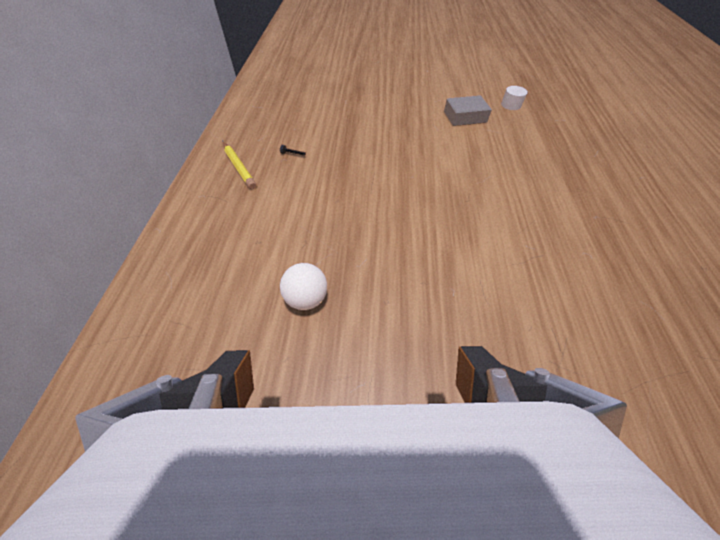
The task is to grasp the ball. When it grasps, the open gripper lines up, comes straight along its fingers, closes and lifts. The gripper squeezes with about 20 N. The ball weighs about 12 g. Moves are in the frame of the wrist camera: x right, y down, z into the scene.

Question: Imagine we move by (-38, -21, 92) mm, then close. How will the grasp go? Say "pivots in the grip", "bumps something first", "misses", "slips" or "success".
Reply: success

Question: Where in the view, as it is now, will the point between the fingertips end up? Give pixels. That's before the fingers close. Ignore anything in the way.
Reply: (303, 298)
